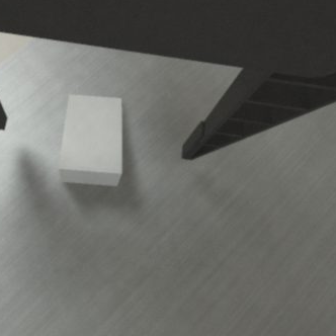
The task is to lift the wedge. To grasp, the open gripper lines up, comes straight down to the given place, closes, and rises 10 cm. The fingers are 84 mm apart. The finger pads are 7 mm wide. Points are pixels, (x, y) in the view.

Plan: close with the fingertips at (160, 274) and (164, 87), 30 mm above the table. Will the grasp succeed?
No
